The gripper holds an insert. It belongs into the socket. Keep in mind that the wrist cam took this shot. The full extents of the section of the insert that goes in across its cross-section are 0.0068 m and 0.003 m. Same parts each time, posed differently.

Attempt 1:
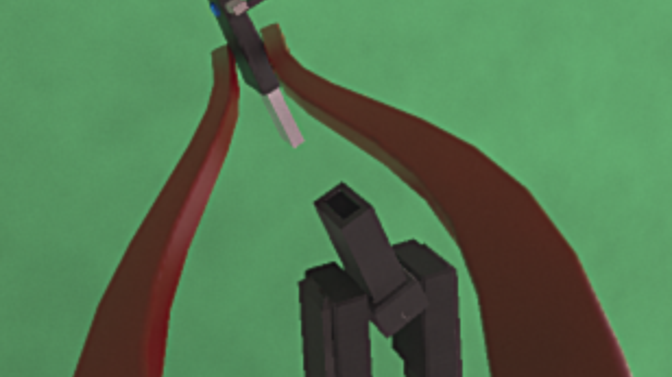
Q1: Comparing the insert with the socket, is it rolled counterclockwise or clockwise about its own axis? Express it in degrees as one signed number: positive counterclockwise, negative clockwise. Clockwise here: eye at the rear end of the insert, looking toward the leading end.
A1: 0

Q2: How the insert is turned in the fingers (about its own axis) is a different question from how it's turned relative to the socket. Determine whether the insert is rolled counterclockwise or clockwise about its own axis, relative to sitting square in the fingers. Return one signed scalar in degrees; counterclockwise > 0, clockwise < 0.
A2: 20

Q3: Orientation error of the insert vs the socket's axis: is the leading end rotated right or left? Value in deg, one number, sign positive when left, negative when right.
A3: -1

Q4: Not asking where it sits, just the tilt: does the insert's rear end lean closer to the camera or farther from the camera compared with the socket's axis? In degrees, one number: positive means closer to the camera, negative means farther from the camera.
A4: 0

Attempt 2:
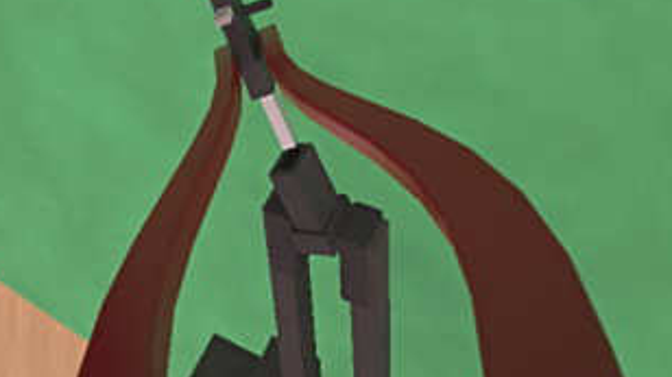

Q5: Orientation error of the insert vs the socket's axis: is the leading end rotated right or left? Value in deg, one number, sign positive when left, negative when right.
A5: 2

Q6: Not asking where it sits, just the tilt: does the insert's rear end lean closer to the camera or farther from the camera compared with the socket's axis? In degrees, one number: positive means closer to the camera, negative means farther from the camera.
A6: 0

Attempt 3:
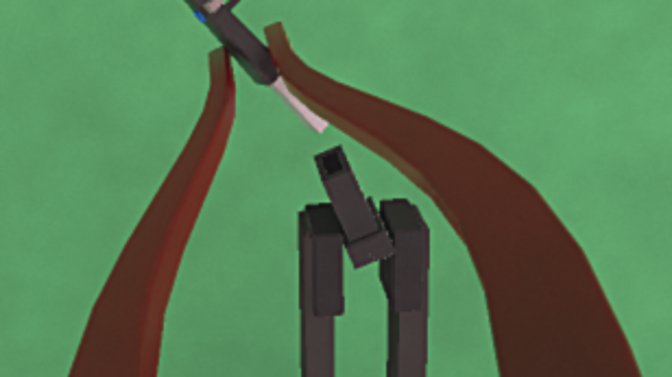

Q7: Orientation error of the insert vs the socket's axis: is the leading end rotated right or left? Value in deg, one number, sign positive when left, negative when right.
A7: -18

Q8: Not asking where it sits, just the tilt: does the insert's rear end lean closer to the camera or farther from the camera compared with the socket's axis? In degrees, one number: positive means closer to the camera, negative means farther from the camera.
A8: -11
